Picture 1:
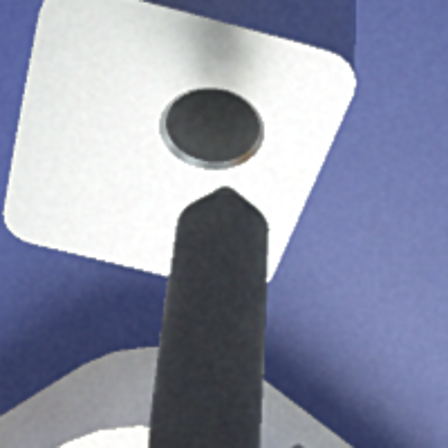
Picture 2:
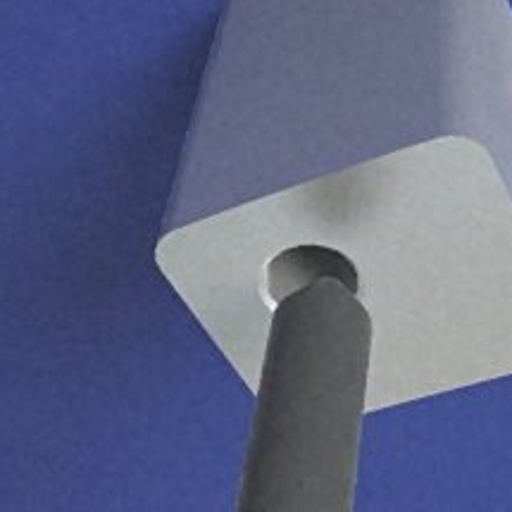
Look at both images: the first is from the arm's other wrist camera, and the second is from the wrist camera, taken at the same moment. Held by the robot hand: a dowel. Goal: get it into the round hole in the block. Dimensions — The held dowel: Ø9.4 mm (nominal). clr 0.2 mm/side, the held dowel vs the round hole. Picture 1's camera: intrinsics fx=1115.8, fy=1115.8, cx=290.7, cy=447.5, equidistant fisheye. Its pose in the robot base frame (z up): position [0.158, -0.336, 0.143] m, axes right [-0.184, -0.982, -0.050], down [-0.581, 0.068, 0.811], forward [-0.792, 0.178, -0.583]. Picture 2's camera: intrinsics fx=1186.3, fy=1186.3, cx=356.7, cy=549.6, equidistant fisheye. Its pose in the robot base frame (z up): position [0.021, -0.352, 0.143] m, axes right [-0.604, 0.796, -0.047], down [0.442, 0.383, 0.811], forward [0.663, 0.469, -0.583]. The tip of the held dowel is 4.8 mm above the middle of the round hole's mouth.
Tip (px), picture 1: (226, 193)
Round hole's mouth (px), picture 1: (211, 130)
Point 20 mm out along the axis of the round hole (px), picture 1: (189, 267)
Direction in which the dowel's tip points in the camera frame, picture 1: [0.02, -0.80, 0.60]
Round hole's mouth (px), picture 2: (310, 285)
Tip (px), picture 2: (328, 285)
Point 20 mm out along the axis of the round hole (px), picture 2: (294, 432)
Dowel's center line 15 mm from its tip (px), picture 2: (310, 398)
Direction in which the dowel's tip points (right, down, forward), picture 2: [0.09, -0.81, 0.59]
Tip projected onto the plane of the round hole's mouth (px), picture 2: (331, 253)
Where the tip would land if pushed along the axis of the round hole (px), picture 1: (230, 163)
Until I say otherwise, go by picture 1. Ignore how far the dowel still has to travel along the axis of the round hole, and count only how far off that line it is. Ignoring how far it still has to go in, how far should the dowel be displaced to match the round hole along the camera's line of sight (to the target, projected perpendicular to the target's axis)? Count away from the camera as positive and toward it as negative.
-4.2 mm
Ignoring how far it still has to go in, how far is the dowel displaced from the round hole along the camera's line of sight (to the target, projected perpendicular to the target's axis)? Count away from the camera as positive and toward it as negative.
+4.2 mm
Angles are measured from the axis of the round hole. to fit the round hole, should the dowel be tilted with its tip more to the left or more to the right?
right
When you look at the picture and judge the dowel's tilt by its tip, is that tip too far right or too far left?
The tip is too far left.
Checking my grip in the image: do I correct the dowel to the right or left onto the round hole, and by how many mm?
Left, 2.4 mm
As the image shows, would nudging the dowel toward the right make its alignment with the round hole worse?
Yes
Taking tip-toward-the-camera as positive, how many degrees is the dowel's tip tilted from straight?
-2 degrees
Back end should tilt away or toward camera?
away
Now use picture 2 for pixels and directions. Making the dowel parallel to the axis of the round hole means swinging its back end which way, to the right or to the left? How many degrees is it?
2 deg right
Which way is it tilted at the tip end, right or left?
right
